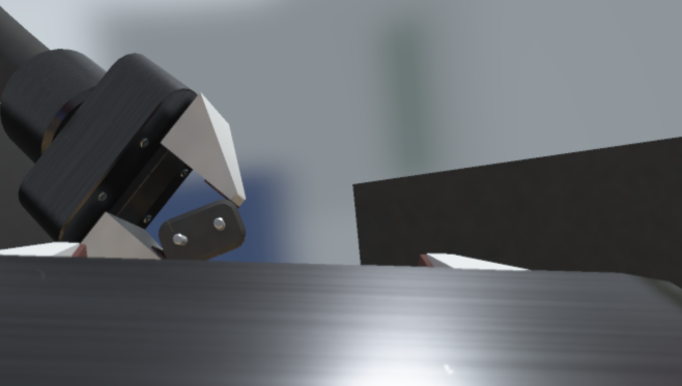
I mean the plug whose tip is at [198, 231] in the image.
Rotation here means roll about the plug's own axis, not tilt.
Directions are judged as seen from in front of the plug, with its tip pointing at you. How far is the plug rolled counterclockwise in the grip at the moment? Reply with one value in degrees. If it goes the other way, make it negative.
-29

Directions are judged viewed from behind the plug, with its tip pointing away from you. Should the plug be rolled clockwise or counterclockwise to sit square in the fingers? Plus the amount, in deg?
29° clockwise

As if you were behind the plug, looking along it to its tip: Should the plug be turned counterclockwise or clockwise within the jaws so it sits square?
Clockwise

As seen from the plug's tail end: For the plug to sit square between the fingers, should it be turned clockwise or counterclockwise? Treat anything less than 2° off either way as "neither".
Clockwise
